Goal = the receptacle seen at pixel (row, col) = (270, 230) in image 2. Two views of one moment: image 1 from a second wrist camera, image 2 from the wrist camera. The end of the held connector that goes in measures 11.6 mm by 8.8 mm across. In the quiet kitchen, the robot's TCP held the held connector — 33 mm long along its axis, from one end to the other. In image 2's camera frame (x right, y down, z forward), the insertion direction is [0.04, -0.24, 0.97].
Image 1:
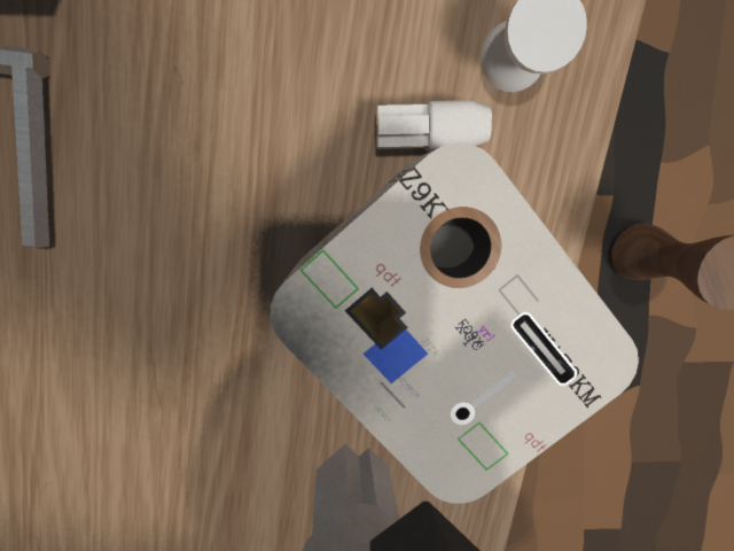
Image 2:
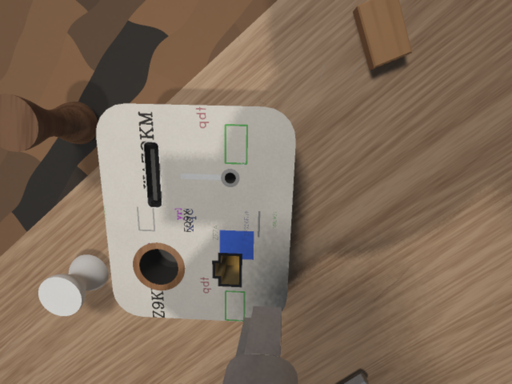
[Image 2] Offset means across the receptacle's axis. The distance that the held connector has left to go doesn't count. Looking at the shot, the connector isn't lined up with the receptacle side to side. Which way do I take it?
Left
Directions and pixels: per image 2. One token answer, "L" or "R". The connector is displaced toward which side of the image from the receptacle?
R
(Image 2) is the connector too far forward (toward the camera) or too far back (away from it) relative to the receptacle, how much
too far forward, 9.0 mm
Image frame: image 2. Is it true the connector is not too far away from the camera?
Yes
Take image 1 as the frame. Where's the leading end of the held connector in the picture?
(354, 477)
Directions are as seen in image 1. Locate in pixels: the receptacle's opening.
(376, 319)
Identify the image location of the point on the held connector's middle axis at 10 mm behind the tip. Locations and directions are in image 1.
(358, 523)
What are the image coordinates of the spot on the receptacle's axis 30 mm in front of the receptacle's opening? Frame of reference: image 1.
(385, 370)
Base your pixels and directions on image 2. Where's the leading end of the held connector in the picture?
(267, 327)
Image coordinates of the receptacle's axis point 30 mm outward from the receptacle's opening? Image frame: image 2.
(215, 324)
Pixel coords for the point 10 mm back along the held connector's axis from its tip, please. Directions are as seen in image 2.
(263, 361)
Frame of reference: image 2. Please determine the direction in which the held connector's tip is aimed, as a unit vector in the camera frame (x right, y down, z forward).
[0.11, -0.24, 0.97]
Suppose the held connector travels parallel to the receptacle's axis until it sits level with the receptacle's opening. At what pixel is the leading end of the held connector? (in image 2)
(267, 253)
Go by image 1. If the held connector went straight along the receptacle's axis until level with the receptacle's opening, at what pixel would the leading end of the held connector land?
(354, 373)
